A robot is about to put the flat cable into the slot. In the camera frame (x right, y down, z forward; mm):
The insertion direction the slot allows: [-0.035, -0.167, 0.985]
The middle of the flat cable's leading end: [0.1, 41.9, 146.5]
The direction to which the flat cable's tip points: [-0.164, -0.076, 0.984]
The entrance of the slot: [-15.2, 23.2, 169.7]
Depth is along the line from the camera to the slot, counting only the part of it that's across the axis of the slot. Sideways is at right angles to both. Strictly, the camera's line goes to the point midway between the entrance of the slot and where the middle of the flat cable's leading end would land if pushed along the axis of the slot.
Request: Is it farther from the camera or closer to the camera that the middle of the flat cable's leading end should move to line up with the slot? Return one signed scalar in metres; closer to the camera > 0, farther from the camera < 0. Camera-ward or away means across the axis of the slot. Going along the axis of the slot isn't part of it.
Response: 0.014
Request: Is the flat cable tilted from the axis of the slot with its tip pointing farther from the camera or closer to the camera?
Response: farther
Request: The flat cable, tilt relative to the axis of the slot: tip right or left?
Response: left
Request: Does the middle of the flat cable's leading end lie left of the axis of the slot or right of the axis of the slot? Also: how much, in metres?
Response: right, 0.015 m
